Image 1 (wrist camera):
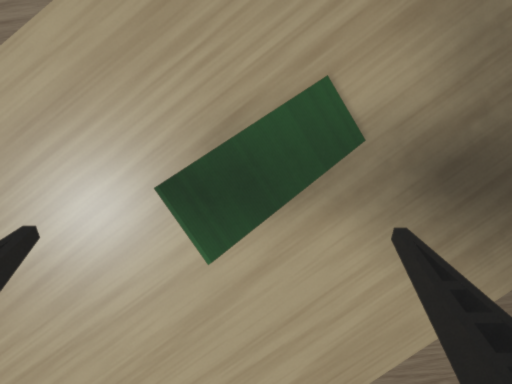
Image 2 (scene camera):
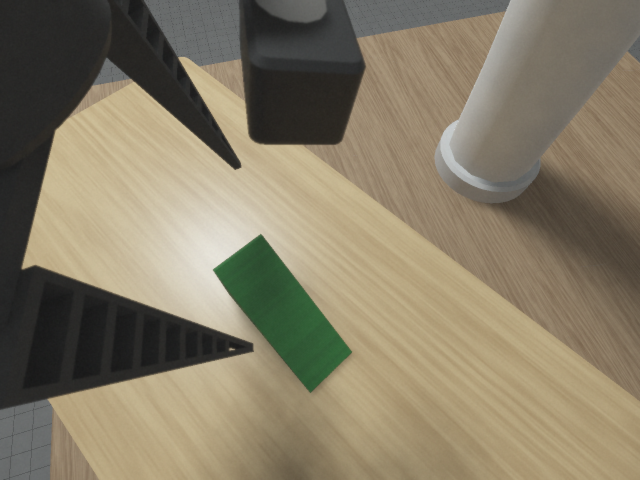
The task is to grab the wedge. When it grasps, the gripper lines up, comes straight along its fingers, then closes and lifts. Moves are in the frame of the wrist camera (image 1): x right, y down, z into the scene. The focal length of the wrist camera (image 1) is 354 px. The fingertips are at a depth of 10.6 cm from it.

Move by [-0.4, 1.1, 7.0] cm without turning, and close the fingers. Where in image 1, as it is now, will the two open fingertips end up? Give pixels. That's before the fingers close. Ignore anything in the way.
[117, 237] and [331, 239]

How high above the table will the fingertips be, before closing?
2.6 cm

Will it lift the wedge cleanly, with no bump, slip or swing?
No.

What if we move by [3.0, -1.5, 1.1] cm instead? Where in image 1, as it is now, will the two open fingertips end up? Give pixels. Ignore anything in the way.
[150, 182] and [469, 184]

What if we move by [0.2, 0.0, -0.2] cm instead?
[39, 232] and [400, 234]

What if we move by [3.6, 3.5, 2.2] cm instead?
[175, 321] and [466, 322]
